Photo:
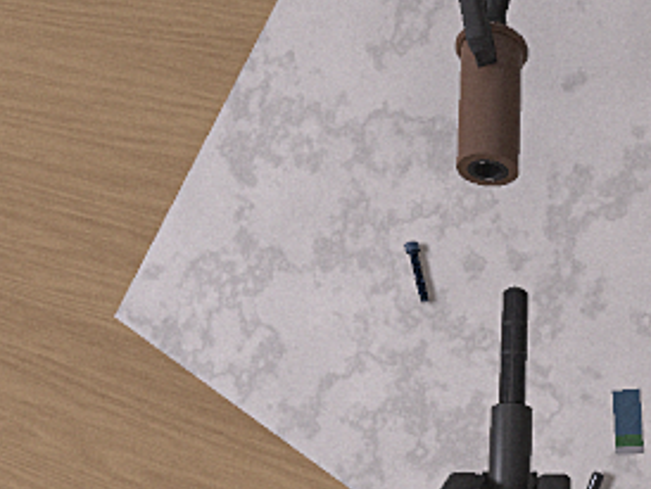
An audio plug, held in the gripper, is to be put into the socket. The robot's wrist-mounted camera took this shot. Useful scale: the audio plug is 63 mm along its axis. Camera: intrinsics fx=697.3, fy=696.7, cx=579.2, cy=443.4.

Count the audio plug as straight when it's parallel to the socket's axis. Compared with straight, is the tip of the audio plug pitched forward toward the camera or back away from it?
The tip is pitched back away from the camera.
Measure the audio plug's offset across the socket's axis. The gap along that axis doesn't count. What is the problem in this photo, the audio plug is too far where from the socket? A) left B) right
B
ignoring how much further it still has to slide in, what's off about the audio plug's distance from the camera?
it's too far
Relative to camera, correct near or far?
Near
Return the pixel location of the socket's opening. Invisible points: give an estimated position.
(487, 170)
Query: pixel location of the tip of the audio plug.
(515, 290)
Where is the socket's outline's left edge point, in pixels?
(473, 169)
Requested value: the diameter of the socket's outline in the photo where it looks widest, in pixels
29 px
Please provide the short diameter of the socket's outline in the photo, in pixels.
15 px
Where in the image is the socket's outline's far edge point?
(488, 178)
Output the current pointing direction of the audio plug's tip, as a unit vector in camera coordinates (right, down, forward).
[0.01, -0.97, 0.23]
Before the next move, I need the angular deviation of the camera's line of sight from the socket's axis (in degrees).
61°
